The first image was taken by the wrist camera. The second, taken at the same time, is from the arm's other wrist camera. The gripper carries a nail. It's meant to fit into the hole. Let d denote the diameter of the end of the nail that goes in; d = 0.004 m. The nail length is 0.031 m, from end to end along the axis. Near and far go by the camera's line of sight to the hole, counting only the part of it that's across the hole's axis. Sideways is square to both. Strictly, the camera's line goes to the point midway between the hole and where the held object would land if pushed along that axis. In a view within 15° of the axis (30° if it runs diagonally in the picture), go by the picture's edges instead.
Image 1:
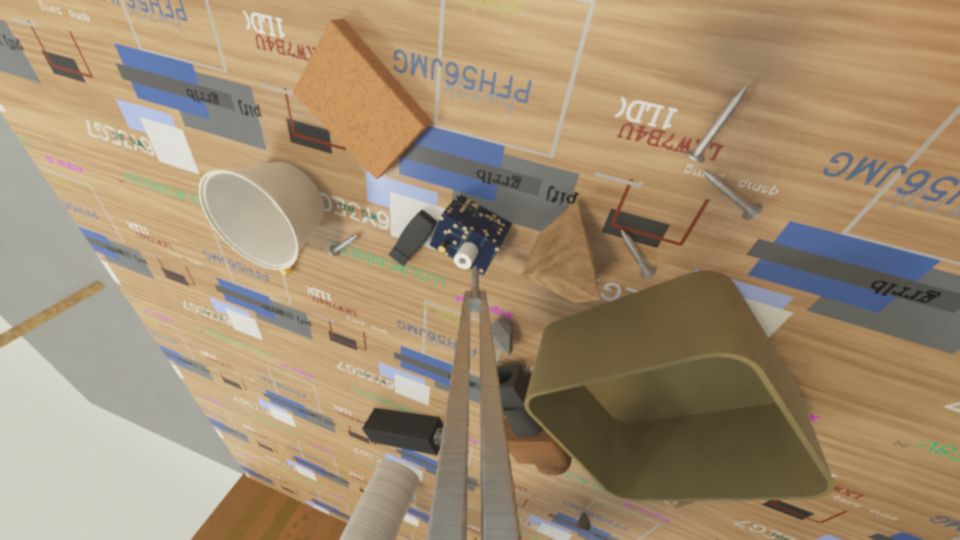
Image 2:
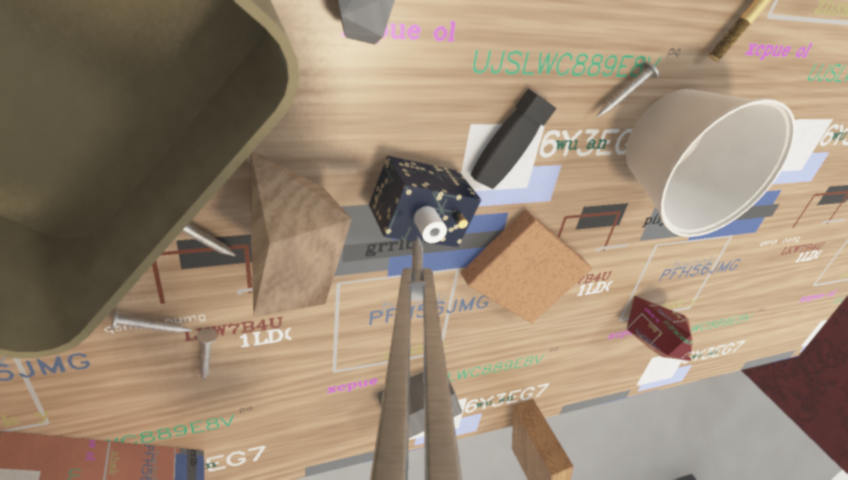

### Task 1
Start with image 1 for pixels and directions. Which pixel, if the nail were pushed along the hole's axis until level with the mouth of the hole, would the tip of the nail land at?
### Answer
(475, 264)

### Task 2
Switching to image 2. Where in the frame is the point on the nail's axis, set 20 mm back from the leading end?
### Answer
(417, 270)

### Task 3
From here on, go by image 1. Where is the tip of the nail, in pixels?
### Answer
(475, 265)

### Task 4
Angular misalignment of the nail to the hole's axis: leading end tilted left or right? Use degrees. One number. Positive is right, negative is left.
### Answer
-17

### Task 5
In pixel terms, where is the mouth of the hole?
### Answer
(462, 261)

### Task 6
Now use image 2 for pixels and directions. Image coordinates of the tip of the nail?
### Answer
(417, 236)

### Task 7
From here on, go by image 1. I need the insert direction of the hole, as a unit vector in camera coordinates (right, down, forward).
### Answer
[0.32, -0.58, 0.75]

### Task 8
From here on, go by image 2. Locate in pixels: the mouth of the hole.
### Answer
(434, 232)

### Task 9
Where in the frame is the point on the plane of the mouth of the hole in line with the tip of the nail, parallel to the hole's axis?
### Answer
(417, 235)

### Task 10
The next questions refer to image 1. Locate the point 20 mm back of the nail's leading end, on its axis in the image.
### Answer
(475, 290)

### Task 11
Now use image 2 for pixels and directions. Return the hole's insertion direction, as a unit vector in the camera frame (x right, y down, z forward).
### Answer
[-0.33, -0.58, 0.74]

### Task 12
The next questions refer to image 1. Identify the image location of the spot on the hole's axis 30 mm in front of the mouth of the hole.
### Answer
(440, 297)

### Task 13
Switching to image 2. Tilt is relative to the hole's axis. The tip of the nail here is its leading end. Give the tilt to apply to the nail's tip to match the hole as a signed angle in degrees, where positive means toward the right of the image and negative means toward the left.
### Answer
-17°

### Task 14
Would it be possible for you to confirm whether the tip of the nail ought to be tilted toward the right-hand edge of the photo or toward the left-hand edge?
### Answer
It ought to be tilted toward the left-hand edge.
